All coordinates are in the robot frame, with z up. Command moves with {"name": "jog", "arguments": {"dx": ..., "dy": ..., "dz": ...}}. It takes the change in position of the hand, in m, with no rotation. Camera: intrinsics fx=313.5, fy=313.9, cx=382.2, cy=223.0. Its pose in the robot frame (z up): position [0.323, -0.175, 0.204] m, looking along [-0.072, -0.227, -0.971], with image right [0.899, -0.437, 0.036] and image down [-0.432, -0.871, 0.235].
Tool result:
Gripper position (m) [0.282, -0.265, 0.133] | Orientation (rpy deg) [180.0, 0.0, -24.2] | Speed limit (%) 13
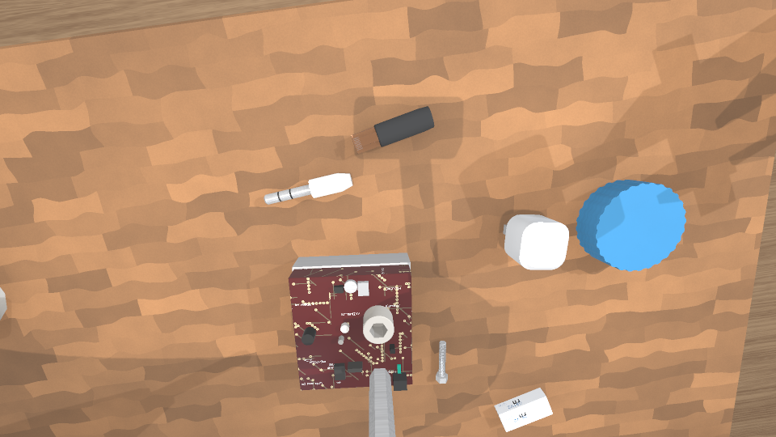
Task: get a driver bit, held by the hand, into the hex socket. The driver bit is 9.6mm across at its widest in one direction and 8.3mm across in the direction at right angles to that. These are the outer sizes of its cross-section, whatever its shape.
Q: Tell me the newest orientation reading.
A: [180.0, 0.0, -24.2]
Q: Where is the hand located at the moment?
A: [0.282, -0.265, 0.133]
